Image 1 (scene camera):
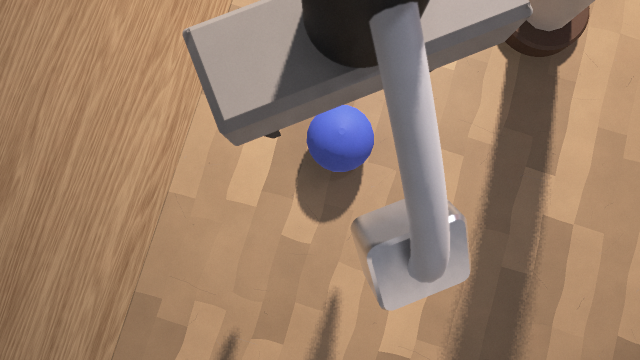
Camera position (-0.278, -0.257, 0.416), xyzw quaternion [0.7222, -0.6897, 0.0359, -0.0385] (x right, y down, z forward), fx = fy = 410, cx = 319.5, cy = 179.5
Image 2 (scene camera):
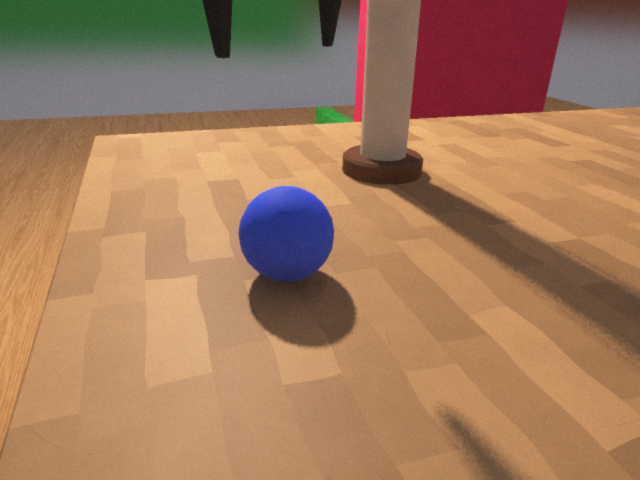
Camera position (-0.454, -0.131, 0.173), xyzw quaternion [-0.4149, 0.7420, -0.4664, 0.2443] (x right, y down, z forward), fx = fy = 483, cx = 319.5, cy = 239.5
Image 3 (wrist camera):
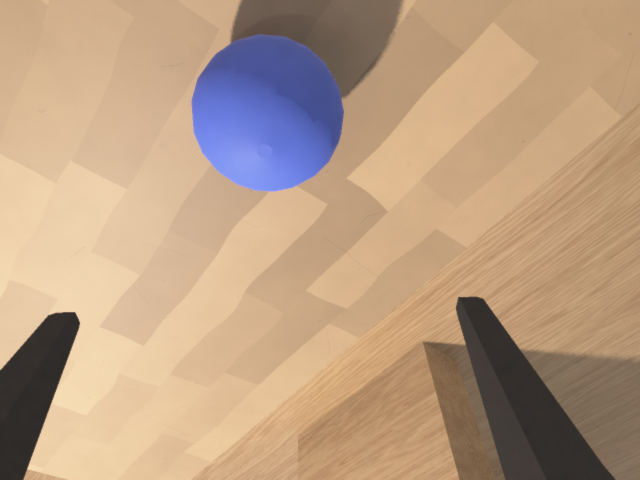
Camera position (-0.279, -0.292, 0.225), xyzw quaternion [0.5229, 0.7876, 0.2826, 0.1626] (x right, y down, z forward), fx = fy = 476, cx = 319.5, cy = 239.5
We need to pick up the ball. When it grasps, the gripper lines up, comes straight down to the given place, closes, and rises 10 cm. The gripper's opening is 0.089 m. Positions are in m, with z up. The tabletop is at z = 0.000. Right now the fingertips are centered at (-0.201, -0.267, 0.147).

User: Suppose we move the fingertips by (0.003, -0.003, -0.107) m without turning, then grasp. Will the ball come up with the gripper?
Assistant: Yes.
